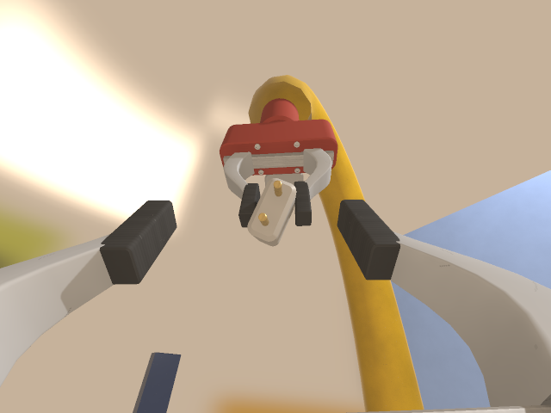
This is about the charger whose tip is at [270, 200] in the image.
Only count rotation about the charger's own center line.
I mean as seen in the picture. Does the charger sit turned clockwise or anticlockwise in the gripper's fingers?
Clockwise
